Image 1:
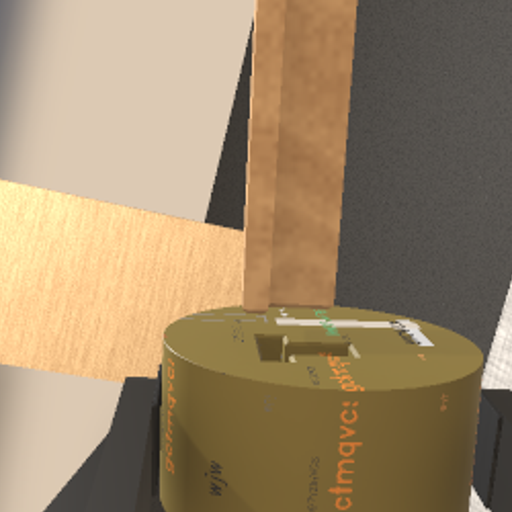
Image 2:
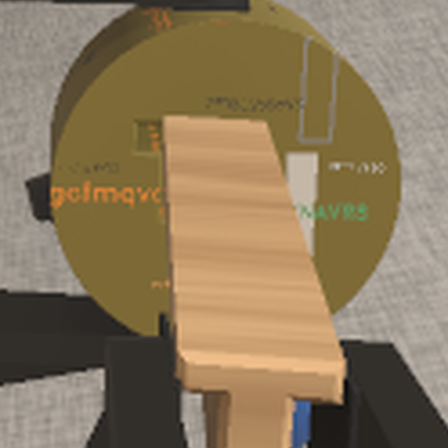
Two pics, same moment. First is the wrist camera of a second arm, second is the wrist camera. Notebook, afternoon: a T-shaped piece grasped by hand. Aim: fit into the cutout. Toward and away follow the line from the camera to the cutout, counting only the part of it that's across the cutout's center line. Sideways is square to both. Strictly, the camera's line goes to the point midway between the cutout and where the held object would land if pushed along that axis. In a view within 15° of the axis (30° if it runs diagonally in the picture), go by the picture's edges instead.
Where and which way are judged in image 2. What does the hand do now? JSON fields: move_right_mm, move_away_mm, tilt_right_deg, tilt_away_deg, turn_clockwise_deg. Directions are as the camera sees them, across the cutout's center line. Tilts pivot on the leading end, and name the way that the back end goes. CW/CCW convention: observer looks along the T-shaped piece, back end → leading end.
{"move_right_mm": -3.6, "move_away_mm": 1.9, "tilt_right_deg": 4, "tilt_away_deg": 1, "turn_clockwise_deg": -2}
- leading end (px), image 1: (286,303)
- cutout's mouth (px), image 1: (306,348)
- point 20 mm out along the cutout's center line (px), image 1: (314,213)
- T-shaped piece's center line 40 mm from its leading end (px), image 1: (303,23)
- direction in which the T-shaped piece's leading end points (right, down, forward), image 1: [-0.03, 0.97, 0.24]
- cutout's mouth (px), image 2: (185,173)
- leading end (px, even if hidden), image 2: (210,165)
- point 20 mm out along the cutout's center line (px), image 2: (200,220)
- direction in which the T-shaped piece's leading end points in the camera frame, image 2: [0.09, -0.25, 0.96]
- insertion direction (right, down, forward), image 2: [0.03, -0.25, 0.97]
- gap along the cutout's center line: 0.0061 m
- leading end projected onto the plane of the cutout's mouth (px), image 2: (205,152)
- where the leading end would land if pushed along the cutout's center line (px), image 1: (284,342)
